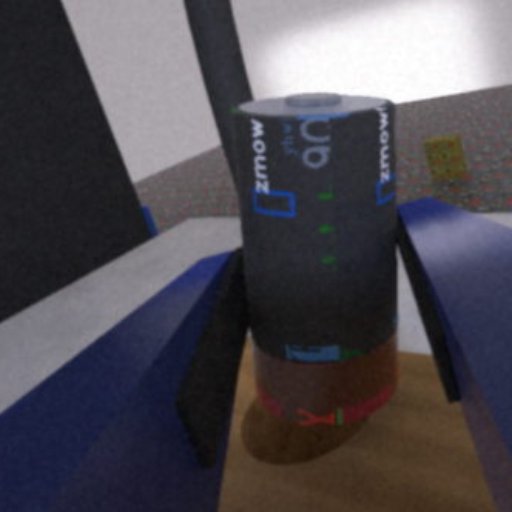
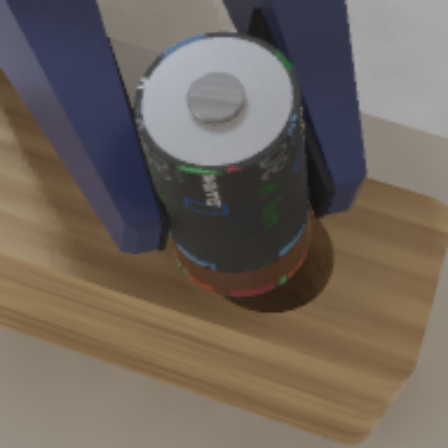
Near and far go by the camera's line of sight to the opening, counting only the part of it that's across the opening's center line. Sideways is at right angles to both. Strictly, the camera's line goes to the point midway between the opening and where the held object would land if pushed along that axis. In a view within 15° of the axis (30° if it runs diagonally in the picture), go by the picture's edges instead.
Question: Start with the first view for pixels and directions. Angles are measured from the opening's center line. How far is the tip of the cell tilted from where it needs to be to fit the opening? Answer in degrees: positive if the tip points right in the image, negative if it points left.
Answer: -13°
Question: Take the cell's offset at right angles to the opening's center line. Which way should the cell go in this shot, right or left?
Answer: It should go left.
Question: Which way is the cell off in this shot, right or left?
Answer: It's off to the right.
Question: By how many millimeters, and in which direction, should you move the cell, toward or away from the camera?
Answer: 2.7 mm away from the camera
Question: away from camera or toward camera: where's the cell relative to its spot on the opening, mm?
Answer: toward camera, 2.7 mm
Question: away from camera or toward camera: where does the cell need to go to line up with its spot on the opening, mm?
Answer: away from camera, 2.7 mm
